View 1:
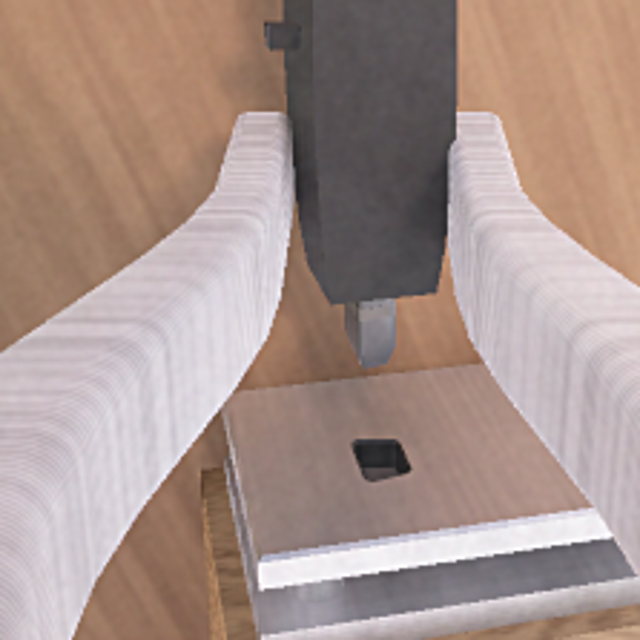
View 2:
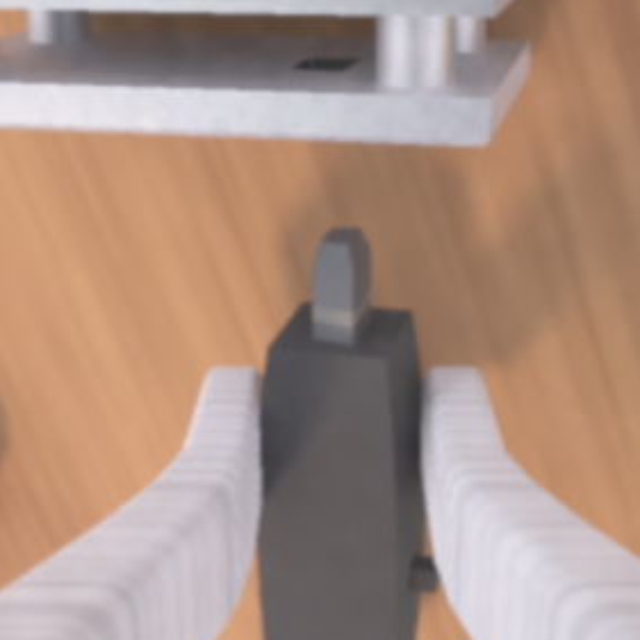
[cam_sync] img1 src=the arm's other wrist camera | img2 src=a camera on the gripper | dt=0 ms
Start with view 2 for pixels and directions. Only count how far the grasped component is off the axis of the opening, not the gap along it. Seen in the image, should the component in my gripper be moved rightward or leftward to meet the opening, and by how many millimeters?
Leftward, 0.9 mm
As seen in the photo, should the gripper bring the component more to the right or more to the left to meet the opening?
It should bring it more to the left.
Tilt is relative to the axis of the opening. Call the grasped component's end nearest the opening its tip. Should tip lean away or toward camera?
away
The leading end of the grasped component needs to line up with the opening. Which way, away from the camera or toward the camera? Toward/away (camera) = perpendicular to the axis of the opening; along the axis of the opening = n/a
Toward
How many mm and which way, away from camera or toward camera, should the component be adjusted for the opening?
1.1 mm toward the camera.
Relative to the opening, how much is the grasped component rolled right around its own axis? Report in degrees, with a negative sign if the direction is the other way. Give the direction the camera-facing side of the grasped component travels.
-2
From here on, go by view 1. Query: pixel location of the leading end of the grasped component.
(370, 357)
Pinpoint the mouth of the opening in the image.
(381, 458)
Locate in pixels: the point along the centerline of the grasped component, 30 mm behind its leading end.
(366, 22)
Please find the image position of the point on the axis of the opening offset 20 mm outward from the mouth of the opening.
(380, 255)
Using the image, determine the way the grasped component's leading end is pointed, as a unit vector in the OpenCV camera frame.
[0.01, 0.96, 0.29]
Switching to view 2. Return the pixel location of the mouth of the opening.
(326, 107)
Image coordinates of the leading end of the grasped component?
(340, 235)
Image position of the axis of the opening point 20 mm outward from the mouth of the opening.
(329, 369)
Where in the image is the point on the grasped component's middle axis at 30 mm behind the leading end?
(345, 569)
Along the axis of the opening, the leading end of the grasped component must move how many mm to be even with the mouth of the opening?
9.6 mm
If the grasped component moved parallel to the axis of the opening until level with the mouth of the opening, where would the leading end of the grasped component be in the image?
(339, 104)
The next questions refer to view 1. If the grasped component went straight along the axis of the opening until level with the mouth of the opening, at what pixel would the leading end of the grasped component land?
(371, 451)
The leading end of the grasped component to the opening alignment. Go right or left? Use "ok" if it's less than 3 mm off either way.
ok
